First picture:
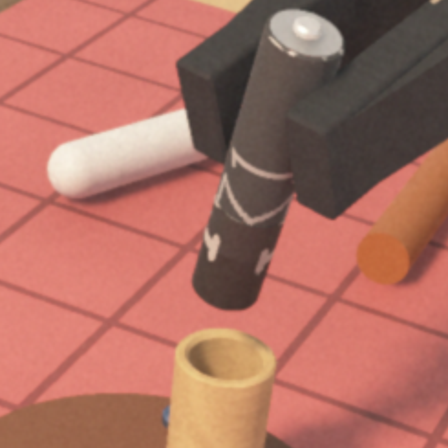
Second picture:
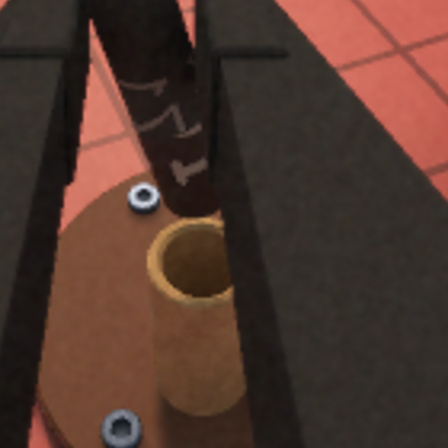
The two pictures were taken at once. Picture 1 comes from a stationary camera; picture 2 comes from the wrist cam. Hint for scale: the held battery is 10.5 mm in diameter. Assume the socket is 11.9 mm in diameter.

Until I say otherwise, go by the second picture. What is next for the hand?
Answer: Swing the held battery's upper end 13° to the right, pivoting on its bottom. Move the held battery 0.2 cm toward the viewer. Then slide it straight in.
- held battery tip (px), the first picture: [224, 288]
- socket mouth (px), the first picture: [226, 355]
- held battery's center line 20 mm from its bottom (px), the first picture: [258, 183]
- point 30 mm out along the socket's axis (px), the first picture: [247, 180]
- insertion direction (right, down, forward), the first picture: [-0.11, 0.74, 0.67]
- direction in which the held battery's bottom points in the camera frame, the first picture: [-0.24, 0.58, 0.77]
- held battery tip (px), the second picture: [199, 190]
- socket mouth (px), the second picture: [201, 259]
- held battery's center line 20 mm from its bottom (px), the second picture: [162, 89]
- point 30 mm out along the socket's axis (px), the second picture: [200, 118]
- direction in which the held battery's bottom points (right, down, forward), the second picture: [0.27, 0.76, 0.59]
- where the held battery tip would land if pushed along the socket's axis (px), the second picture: [199, 246]
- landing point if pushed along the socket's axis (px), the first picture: [216, 360]
